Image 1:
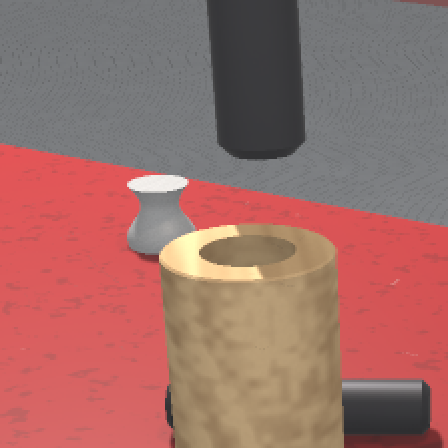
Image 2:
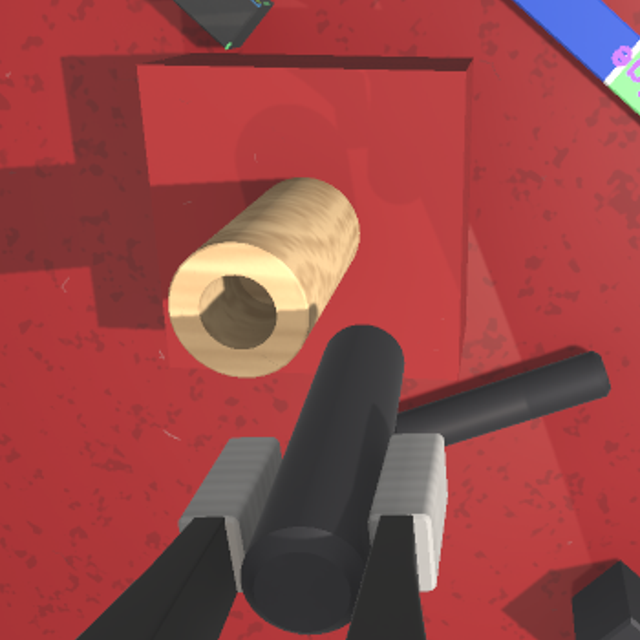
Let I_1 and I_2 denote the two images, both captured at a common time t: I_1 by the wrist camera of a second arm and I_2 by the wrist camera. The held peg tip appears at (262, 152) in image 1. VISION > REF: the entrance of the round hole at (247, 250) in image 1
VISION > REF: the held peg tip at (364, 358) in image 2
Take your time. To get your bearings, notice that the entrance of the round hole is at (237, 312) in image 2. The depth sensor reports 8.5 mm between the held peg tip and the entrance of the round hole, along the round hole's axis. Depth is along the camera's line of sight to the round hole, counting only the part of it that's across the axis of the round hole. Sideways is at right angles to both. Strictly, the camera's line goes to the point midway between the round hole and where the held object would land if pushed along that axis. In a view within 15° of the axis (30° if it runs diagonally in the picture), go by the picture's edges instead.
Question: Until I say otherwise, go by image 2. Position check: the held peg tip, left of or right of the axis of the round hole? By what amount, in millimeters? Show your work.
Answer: Tip at (364, 358), round hole at (237, 312)
Gap along the axis ≈ 8.5 mm
Pushed straight in, it lands at (371, 341)
Its miss has a component of 129.5 px right
Scale that way ≈ 5.15 px/mm
Offset = 129.5 / 5.15 = 25.1 mm
=> right, 25.1 mm
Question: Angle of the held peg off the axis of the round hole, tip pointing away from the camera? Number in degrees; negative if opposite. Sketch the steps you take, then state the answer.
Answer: If it were straight, the held peg would be seen about 24° from end-on
It's seen about 23° from end-on
Its rear end leans 24 - 23 = 1° toward the camera, so its tip points away from the camera
=> 1
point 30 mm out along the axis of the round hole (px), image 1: (236, 61)
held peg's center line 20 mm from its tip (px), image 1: (254, 32)
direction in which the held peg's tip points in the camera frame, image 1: [0.01, 0.91, 0.42]
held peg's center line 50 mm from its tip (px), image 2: (327, 498)
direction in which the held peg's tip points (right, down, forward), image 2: [0.03, -0.37, 0.93]
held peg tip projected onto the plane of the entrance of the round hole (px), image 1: (265, 200)
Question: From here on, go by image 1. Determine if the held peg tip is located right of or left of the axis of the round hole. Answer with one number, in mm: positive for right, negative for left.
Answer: 3.4
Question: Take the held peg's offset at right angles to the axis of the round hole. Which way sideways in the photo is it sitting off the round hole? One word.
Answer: right
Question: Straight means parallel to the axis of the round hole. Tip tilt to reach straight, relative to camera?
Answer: 3° away from the camera.
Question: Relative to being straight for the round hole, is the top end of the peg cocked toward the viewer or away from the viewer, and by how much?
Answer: Away from the viewer, 3°
